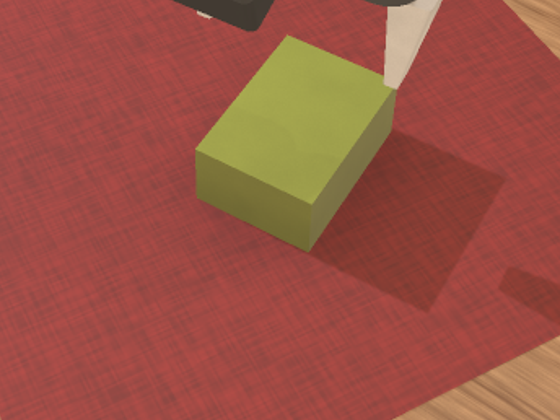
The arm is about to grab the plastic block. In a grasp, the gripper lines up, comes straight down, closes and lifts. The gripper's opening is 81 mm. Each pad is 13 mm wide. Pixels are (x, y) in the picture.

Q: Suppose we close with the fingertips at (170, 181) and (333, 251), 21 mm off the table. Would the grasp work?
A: No
